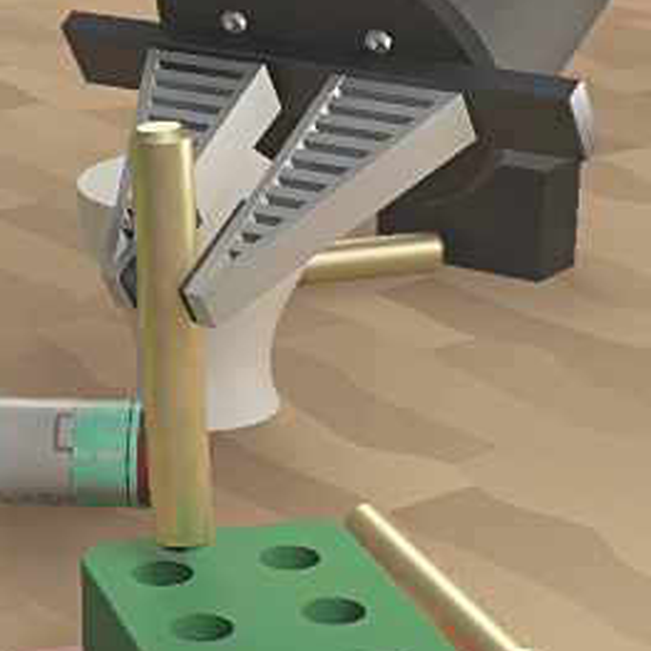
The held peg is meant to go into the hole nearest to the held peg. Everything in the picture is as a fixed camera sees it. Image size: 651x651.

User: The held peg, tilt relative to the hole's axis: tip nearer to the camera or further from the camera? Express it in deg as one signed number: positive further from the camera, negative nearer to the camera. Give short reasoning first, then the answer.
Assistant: If it were straight, the held peg would be seen about 66° from end-on
It's seen about 69° from end-on
Its back end leans 69 - 66 = 3° further from the camera, so its tip points nearer to the camera
=> -3

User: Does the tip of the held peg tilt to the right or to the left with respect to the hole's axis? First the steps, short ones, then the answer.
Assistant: Tip at (183, 545)
50 mm back along its center line: (169, 305)
If it were straight, that would be at (183, 307)
The difference has a component of 13.6 px to the left
At about 5.22 px/mm, that's 13.6 / 5.22 = 2.6 mm
Its back end leans asin(2.6 / 50) = 3° that way, so its tip points to the right
=> Right

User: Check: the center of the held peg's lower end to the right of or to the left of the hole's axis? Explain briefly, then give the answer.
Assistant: Tip at (183, 545), hole at (162, 573)
Gap along the axis ≈ 3.6 mm
Pushed straight in, it lands at (183, 561)
Its miss has a component of 20.8 px to the right
Scale that way ≈ 5.03 px/mm
Offset = 20.8 / 5.03 = 4.1 mm
=> Right

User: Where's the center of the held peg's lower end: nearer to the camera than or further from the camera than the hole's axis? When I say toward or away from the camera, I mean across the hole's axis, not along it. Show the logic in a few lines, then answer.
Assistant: Tip at (183, 545), hole at (162, 573)
Gap along the axis ≈ 3.6 mm
Pushed straight in, it lands at (183, 561)
Its miss has a component of 11.7 px further from the camera
Scale that way ≈ 2.05 px/mm
Offset = 11.7 / 2.05 = 5.7 mm
=> Further
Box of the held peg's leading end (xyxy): [163, 537, 203, 552]
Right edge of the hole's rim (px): (194, 573)
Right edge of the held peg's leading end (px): (203, 544)
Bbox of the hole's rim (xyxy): [131, 560, 193, 586]
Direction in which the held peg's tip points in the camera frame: [0.10, 0.92, 0.37]
